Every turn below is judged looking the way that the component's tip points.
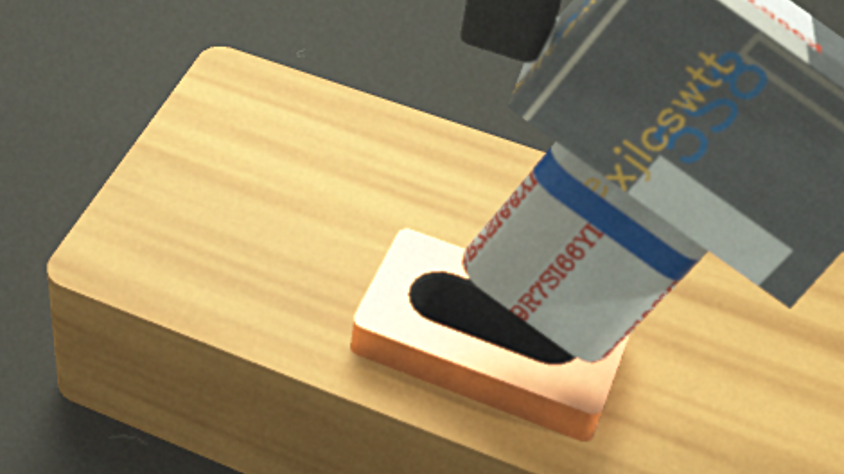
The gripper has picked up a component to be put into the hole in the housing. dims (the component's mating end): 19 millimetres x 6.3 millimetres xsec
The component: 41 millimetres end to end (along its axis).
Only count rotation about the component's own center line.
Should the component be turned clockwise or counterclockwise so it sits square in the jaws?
Clockwise
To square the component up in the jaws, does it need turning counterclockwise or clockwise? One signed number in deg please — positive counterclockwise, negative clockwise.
-6
